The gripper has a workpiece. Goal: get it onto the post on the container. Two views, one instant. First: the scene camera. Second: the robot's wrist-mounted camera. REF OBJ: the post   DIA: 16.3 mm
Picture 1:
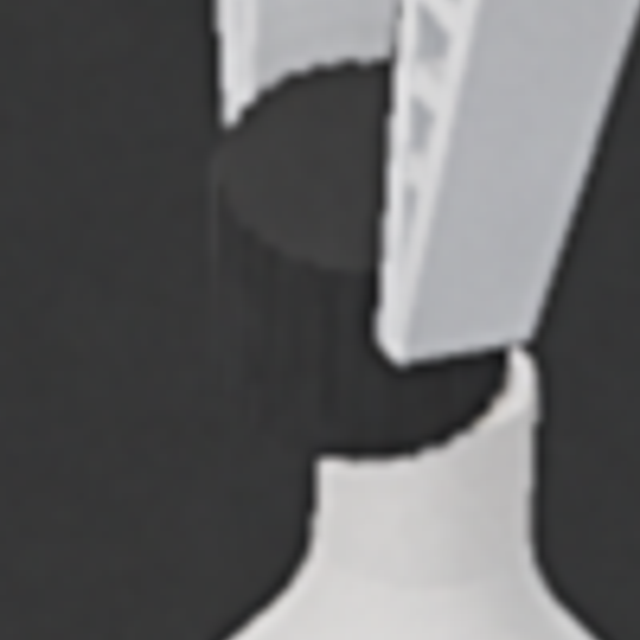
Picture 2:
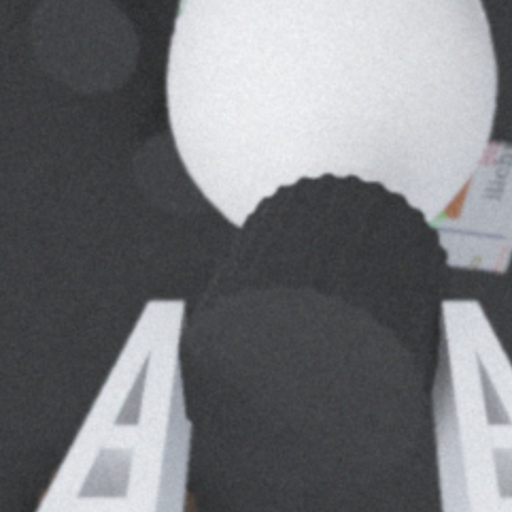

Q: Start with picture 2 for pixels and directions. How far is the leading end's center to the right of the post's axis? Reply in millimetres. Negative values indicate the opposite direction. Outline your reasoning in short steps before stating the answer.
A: Leading end at (341, 276), post at (337, 300)
Gap along the axis ≈ 2.8 mm
Pushed straight on, it lands at (340, 259)
Its miss has a component of 4.2 px to the right
Scale that way ≈ 9.3 px/mm
Offset = 4.2 / 9.3 = 0.5 mm
So: 0.5
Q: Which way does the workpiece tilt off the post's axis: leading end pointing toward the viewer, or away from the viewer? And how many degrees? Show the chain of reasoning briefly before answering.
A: Leading end at (341, 276)
20 mm back along its center line: (298, 395)
If it were straight, that would be at (346, 416)
The difference has a component of 18.2 px toward the viewer
At about 7.98 px/mm, that's 18.2 / 7.98 = 2.3 mm
Its back end leans asin(2.3 / 20) = 7° that way, so its leading end points away from the viewer
So: away, 7 deg
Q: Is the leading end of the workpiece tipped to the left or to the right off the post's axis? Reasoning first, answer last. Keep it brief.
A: Leading end at (341, 276)
20 mm back along its center line: (298, 395)
If it were straight, that would be at (346, 416)
The difference has a component of 46.7 px to the left
At about 11.36 px/mm, that's 46.7 / 11.36 = 4.1 mm
Its back end leans asin(4.1 / 20) = 12° that way, so its leading end points to the right
So: right
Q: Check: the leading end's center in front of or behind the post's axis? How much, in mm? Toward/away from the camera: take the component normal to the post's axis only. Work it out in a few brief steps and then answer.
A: Picture 2: leading end at (341, 276), post at (337, 300)
Picture 1: leading end at (363, 356), post at (428, 374)
Let g be the gap along the axis, d the offset away from picture 2's camera, and s the offset to the right in picture 2
s ≈ 0.5 mm
In picture 2 it looks -2.5 mm out along the axis: 0.63 g + 0.77 d = -2.5
In picture 1 it looks -5.0 mm across the axis (right is positive): 0.87 d - 0.5 s = -5.0
Solving: g = 2.7 mm, d = -5.5 mm
So: in front, 5.5 mm
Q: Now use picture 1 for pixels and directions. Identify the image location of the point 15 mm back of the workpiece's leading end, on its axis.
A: (367, 215)
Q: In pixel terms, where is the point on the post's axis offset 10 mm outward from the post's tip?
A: (432, 261)
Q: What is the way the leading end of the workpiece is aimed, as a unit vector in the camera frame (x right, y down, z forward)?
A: [0.02, 0.60, 0.80]
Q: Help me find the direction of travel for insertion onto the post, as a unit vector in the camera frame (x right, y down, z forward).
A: [0.01, 0.77, 0.64]
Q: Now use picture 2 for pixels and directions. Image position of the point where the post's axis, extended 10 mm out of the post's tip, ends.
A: (339, 363)
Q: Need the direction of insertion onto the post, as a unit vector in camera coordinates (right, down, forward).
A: [0.00, -0.73, 0.69]
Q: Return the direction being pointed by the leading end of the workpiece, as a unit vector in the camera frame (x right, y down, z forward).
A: [0.21, -0.64, 0.74]
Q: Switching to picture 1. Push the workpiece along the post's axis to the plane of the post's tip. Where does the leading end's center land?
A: (362, 388)
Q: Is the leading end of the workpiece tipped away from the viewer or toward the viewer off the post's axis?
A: away
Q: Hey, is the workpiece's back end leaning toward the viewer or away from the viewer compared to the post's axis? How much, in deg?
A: toward, 14 deg
